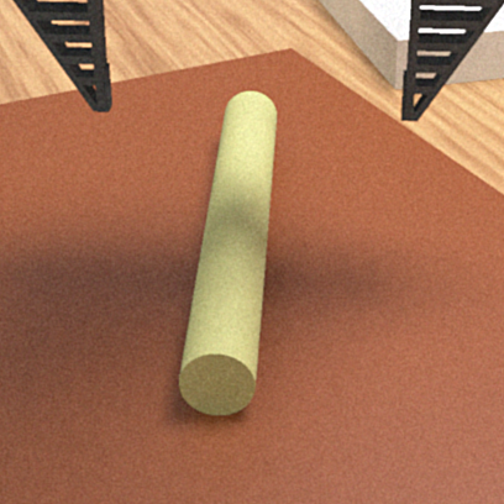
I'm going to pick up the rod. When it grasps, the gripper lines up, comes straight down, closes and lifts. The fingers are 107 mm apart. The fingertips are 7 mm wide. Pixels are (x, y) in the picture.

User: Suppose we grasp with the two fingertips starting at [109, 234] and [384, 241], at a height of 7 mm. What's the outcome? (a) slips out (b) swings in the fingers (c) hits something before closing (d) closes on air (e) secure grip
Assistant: e
